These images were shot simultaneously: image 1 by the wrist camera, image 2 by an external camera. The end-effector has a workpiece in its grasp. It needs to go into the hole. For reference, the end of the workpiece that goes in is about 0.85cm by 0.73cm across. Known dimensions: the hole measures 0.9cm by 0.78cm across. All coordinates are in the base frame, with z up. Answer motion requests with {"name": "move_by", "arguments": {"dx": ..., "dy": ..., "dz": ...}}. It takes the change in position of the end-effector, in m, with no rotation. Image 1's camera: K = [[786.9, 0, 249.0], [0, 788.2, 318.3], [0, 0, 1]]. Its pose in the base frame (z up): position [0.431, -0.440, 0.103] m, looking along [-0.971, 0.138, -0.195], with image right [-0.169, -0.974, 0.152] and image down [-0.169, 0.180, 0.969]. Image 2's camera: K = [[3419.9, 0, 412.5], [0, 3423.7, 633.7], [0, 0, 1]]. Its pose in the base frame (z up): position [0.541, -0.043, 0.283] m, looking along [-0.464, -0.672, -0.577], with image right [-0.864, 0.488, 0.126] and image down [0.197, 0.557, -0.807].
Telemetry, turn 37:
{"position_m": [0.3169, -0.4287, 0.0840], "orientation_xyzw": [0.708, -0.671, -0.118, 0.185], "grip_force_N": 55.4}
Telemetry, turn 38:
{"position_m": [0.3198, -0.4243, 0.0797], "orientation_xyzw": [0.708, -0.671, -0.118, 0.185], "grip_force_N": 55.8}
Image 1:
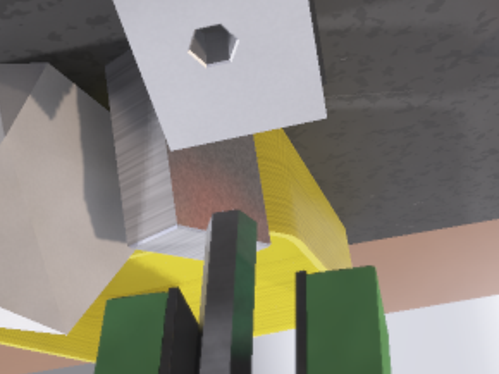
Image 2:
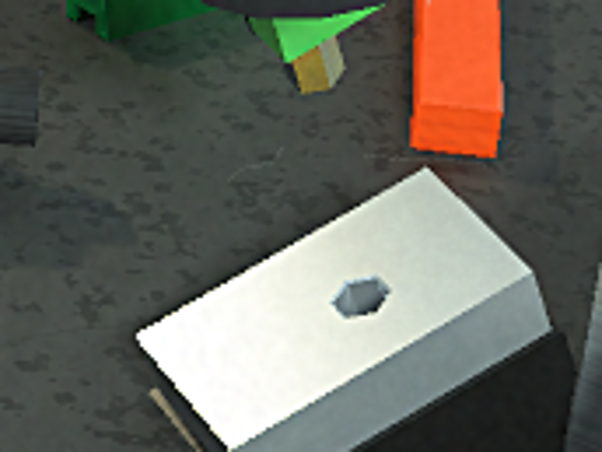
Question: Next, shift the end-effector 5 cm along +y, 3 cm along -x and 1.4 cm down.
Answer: {"name": "move_by", "arguments": {"dx": -0.0300, "dy": 0.0500, "dz": -0.0140}}

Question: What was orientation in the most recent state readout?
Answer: [0.708, -0.671, -0.118, 0.185]

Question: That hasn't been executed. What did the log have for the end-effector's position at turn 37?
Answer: [0.3169, -0.4287, 0.0840]

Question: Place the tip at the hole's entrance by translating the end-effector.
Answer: {"name": "move_by", "arguments": {"dx": -0.0123, "dy": 0.0001, "dz": -0.0385}}
